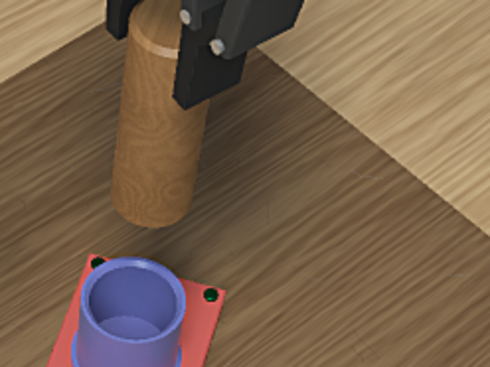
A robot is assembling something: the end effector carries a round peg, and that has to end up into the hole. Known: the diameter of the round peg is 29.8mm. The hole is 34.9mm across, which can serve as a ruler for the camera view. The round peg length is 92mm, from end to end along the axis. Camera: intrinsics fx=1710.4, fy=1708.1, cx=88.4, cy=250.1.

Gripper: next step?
It's lined up and straight, so guide it straight in.
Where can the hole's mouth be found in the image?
(133, 299)
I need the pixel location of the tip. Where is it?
(150, 198)
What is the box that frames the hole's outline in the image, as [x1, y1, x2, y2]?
[89, 263, 177, 335]
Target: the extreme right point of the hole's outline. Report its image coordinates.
(177, 305)
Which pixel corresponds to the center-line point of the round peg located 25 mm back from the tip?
(157, 154)
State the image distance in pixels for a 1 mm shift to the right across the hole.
2.6
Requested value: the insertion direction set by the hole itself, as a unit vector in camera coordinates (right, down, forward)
[-0.06, 0.60, 0.79]
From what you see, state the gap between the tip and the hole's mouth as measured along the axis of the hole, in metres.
0.0612
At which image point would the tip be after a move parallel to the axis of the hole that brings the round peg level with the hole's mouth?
(137, 296)
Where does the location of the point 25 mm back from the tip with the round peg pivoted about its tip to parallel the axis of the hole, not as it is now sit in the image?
(156, 154)
